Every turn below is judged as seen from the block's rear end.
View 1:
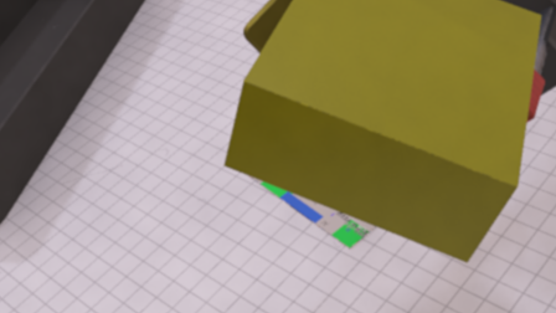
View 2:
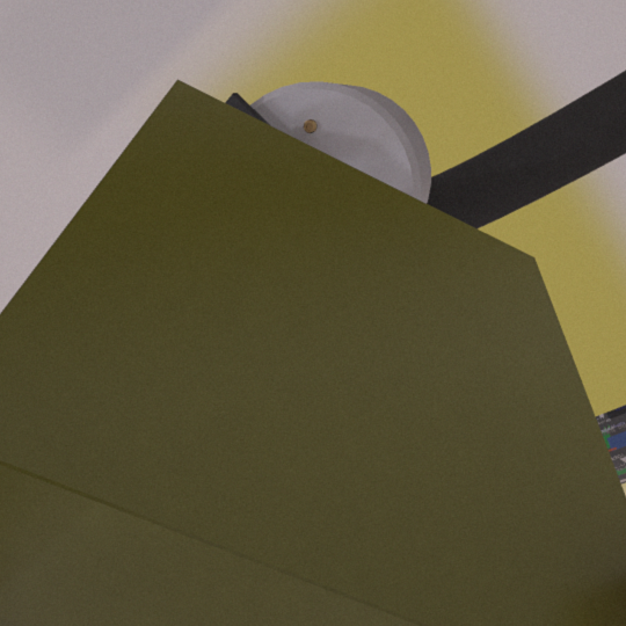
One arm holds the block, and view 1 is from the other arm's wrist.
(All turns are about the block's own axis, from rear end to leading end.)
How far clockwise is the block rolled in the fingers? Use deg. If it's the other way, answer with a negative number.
26

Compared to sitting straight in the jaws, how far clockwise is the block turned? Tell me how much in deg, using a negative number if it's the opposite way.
26

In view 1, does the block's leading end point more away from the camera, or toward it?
toward
